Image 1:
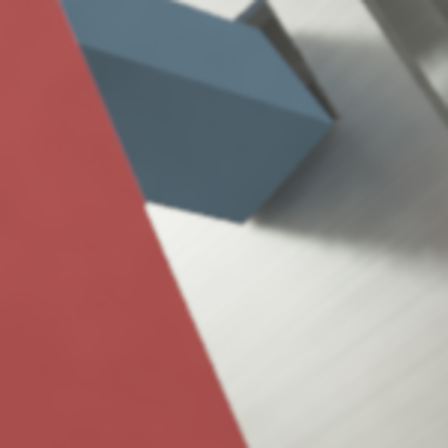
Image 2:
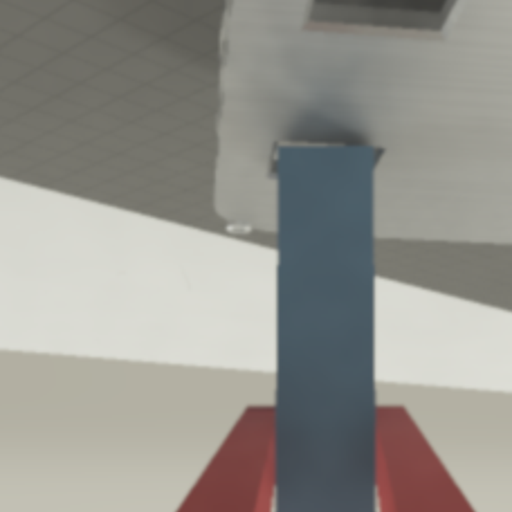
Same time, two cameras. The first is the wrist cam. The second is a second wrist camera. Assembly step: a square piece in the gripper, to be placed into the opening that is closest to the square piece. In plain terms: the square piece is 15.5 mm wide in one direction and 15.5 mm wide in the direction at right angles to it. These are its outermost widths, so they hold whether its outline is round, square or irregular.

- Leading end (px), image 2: (325, 160)
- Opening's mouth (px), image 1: (242, 104)
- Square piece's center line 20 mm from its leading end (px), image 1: (120, 87)
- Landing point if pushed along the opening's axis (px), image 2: (325, 157)
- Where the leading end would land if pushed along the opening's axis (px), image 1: (254, 126)
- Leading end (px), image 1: (251, 125)
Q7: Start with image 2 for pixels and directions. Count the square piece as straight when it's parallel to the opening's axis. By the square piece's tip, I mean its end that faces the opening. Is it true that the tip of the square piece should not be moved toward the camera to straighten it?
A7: Yes
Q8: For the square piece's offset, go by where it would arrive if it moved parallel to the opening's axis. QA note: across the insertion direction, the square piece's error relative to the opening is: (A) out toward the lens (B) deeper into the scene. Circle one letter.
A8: A
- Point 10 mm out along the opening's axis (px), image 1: (182, 87)
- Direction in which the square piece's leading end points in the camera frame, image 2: [0.00, -0.98, 0.18]
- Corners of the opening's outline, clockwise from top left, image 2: (278, 143), (380, 149), (362, 182), (270, 177)
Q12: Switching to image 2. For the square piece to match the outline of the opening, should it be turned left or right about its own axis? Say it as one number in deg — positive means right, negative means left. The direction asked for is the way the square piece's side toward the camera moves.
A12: 8.0
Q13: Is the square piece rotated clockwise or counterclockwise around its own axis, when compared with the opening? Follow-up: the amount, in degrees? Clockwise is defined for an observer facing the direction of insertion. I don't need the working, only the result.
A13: Counterclockwise, 8.0°
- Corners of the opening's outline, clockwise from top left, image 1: (163, 93), (261, 0), (332, 117), (223, 211)
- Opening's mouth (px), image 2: (323, 164)
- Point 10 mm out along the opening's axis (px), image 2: (322, 219)
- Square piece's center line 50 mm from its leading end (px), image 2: (325, 459)
